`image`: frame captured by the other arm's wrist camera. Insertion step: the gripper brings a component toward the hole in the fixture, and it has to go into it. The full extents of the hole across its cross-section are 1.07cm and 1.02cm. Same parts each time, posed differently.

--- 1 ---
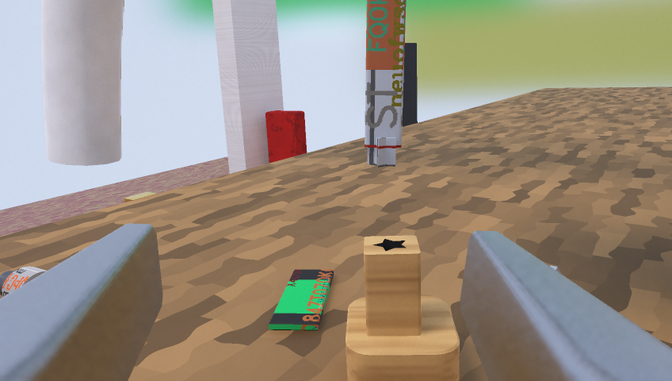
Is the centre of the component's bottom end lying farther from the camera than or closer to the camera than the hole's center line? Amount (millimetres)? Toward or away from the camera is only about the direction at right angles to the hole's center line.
farther, 1.7 mm

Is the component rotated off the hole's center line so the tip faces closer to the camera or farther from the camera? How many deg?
closer, 1 deg
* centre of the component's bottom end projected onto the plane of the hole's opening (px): (384, 242)
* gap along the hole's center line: 23.8 mm

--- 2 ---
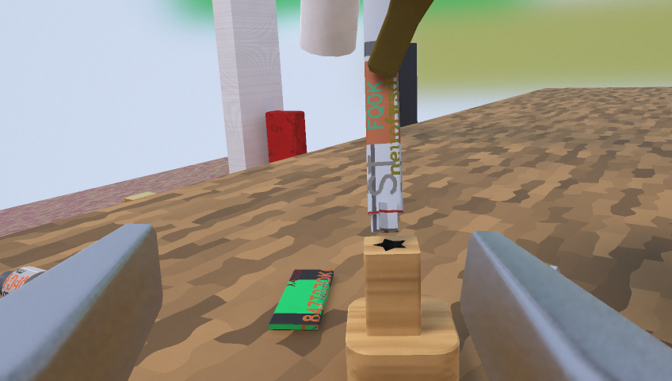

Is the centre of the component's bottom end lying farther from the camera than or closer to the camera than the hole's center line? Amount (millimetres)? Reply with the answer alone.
farther, 0.6 mm

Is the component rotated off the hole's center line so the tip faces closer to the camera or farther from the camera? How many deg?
closer, 26 deg
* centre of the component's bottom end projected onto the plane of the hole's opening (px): (386, 243)
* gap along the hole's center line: 3.9 mm

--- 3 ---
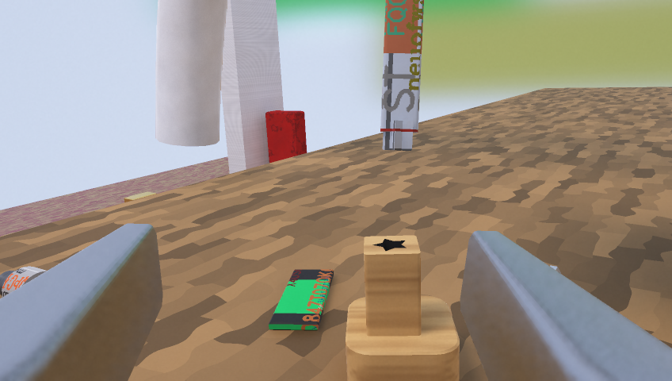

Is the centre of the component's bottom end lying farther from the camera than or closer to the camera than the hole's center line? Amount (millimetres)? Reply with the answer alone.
closer, 0.2 mm

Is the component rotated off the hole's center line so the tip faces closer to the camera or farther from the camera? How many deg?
closer, 11 deg
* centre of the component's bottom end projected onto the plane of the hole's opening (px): (400, 244)
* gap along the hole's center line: 28.2 mm

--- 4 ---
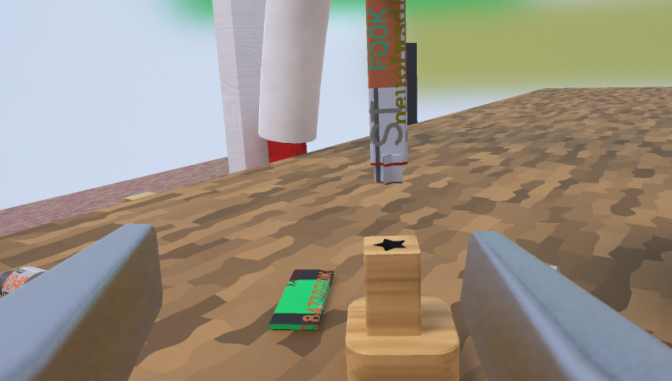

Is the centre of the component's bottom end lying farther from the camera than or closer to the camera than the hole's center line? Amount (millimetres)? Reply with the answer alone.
0.0 mm

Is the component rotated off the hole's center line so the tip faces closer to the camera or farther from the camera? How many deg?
0 deg
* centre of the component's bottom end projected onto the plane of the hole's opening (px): (391, 244)
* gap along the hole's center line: 19.1 mm

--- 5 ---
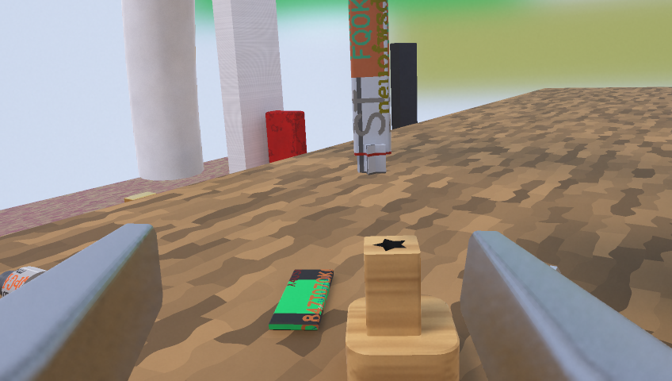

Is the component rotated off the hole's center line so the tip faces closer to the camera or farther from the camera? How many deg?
0 deg
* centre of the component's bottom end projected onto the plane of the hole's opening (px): (375, 244)
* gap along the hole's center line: 22.2 mm

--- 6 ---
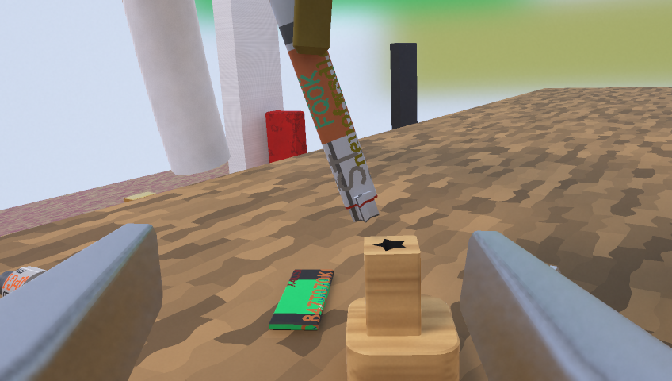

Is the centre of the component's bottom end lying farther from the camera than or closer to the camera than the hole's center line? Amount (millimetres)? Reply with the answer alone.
farther, 7.5 mm

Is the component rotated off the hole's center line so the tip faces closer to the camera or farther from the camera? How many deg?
farther, 7 deg
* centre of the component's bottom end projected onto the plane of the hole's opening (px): (367, 236)
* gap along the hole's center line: 6.4 mm
